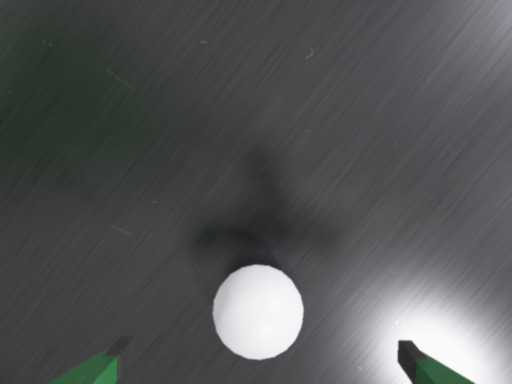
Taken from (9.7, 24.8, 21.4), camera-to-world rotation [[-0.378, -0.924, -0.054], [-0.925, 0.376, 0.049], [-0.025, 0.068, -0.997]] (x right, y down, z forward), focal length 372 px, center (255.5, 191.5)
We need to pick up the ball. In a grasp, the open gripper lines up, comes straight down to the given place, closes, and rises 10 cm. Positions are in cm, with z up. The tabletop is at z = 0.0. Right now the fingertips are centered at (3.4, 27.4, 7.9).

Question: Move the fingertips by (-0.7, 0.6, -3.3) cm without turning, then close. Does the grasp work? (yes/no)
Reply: no
